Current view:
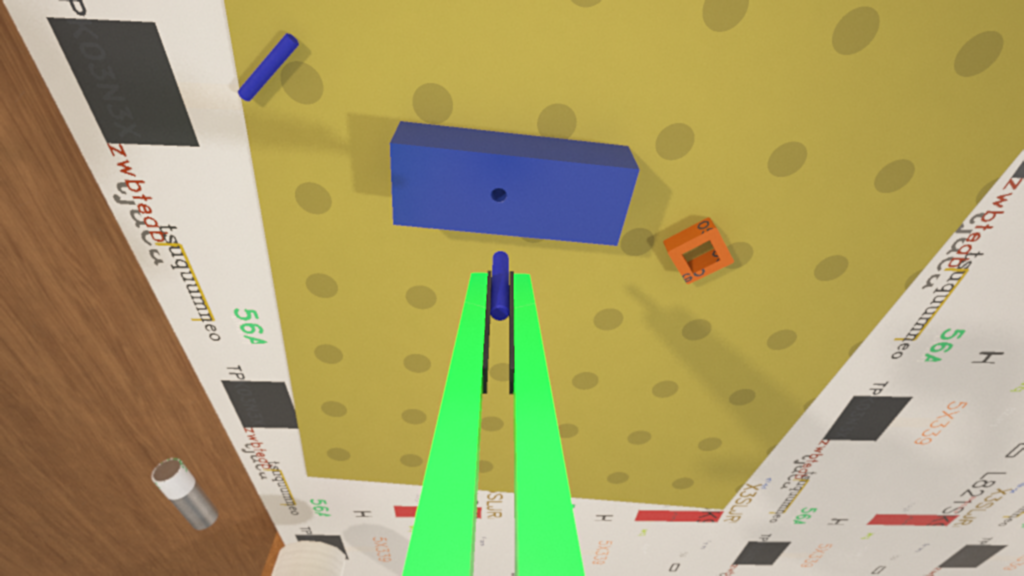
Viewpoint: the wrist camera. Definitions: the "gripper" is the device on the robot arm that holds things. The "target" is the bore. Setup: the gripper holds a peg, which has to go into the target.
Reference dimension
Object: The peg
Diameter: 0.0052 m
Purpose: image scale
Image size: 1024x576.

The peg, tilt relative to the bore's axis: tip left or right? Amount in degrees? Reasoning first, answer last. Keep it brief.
Tip at [500, 257]
30 mm back along its center line: [499, 310]
If it were straight, that would be at [499, 319]
The difference has a component of 0.4 px right
At about 3.64 px/mm, that's 0.4 / 3.64 = 0.1 mm
Its tail end leans asin(0.1 / 30) = 0° that way
Answer: 0°
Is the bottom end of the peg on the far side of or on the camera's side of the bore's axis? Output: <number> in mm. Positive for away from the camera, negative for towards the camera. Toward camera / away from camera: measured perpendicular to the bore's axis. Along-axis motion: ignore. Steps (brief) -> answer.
Tip at [500, 257], bore at [498, 195]
Gap along the axis ≈ 42.3 mm
Pushed straight in, it lands at [502, 195]
Its miss has a component of 0.4 px towards the camera
Scale that way ≈ 2.3 px/mm
Offset = 0.4 / 2.3 = 0.2 mm
Answer: -0.2
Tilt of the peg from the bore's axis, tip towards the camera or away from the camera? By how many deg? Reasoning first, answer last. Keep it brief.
Tip at [500, 257]
30 mm back along its center line: [499, 310]
If it were straight, that would be at [499, 319]
The difference has a component of 8.5 px towards the camera
At about 2.73 px/mm, that's 8.5 / 2.73 = 3.1 mm
Its tail end leans asin(3.1 / 30) = 6° that way, so its tip points away from the camera
Answer: 6° away
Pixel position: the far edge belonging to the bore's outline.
[498, 202]
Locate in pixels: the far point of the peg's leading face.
[500, 263]
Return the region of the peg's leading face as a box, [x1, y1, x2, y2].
[494, 251, 507, 263]
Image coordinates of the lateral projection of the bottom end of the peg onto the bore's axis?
[496, 257]
